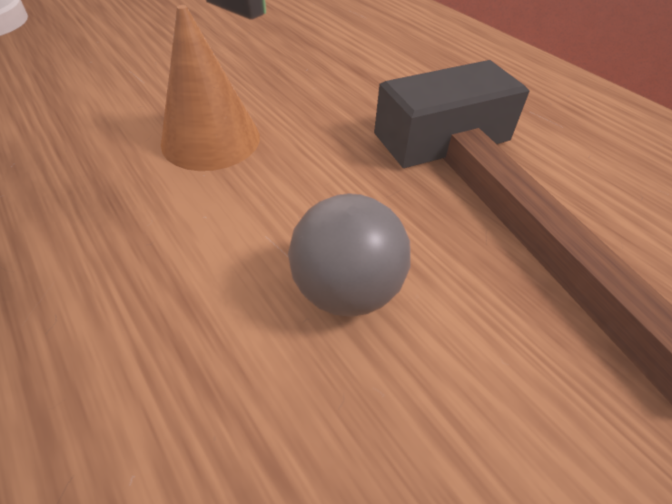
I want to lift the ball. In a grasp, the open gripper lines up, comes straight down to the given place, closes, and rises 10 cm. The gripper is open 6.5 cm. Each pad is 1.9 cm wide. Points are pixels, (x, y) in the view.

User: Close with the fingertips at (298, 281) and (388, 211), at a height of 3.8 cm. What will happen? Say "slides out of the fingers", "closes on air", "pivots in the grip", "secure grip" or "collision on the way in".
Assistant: secure grip
